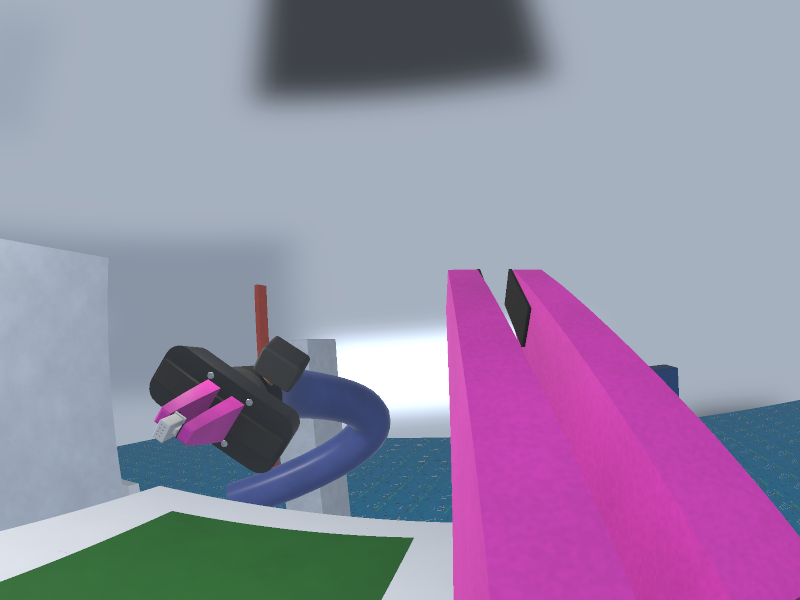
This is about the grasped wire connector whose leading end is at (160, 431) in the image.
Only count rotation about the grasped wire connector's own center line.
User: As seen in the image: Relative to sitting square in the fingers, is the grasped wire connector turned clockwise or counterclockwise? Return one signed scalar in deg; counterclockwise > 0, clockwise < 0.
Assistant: +1
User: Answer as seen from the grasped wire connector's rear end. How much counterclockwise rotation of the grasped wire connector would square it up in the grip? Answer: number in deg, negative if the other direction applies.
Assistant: +1
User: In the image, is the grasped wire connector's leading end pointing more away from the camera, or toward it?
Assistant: Toward
